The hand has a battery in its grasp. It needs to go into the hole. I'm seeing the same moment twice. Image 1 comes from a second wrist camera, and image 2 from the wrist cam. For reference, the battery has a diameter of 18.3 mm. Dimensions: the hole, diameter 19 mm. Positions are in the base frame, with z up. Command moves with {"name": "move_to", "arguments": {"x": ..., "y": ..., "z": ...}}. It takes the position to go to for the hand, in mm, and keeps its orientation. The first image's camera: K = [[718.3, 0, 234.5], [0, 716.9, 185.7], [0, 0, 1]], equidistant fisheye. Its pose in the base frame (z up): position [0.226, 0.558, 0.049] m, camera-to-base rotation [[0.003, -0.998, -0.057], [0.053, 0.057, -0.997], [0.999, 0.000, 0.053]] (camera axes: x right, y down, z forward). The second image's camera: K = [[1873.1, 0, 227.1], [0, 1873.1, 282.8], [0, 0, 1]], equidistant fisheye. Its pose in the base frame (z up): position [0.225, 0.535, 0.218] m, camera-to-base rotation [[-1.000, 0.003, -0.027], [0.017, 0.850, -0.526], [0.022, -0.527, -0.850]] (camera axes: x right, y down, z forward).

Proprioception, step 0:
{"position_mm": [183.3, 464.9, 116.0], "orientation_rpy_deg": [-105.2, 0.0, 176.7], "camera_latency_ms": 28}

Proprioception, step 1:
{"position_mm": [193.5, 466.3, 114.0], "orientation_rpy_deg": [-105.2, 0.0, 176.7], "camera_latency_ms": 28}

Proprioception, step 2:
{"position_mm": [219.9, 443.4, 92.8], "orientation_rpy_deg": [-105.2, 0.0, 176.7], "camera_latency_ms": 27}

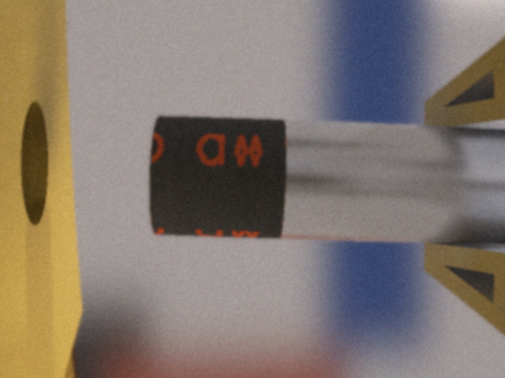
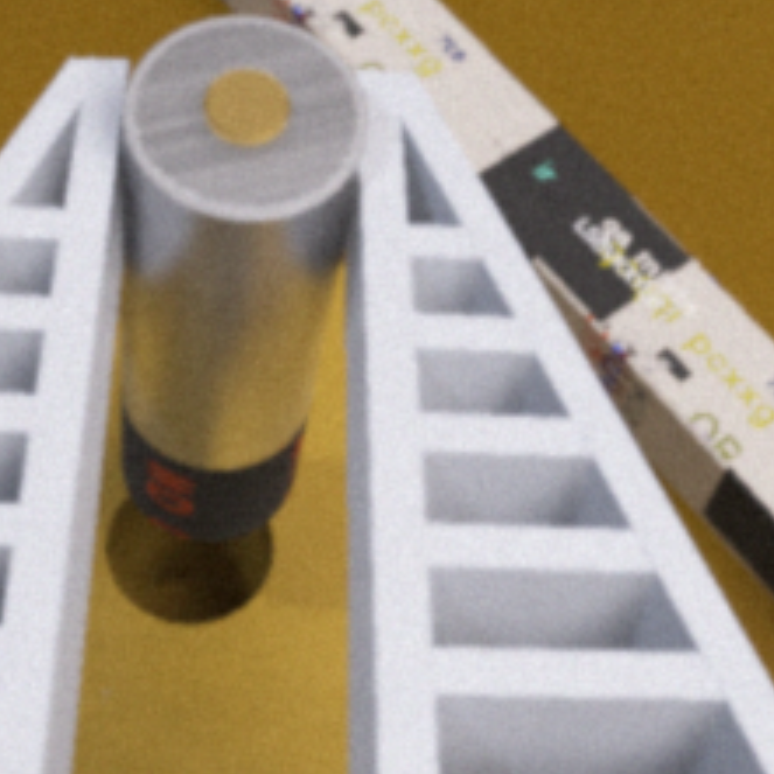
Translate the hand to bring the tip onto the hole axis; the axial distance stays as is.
{"name": "move_to", "arguments": {"x": 221.8, "y": 445.0, "z": 92.8}}
